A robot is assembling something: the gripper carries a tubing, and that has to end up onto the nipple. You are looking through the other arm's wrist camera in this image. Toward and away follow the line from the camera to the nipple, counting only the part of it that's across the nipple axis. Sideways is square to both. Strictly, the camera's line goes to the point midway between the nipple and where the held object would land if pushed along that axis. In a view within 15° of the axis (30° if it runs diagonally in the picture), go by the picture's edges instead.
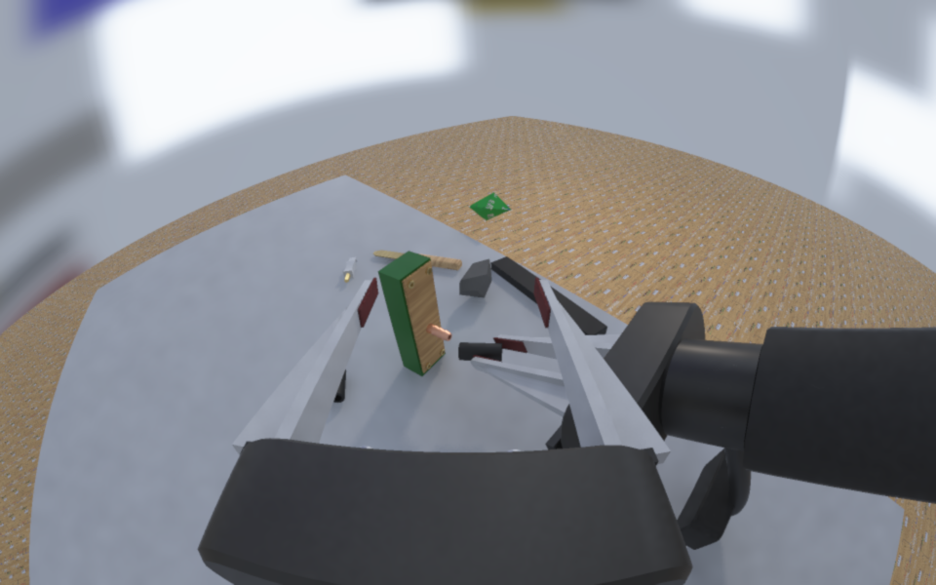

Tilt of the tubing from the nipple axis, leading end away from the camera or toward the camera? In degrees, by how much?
17 degrees toward
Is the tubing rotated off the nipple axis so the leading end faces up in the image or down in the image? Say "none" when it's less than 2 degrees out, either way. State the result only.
down
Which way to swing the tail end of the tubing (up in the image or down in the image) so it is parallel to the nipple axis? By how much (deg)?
23 degrees down
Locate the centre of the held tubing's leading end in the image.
[459, 351]
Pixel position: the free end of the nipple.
[449, 337]
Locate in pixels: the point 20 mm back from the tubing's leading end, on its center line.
[484, 352]
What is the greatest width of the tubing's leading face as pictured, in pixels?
18
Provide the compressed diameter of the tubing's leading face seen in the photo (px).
3
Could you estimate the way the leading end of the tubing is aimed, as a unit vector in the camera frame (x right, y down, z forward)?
[-0.99, -0.01, 0.15]
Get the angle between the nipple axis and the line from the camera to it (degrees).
60
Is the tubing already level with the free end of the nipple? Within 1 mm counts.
no
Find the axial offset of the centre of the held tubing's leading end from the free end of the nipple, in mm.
13.4
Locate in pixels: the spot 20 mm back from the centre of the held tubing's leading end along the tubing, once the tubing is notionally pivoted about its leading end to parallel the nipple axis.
[480, 361]
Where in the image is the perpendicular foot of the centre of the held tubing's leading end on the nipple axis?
[463, 343]
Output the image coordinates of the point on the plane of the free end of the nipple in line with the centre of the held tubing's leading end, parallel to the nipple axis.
[446, 344]
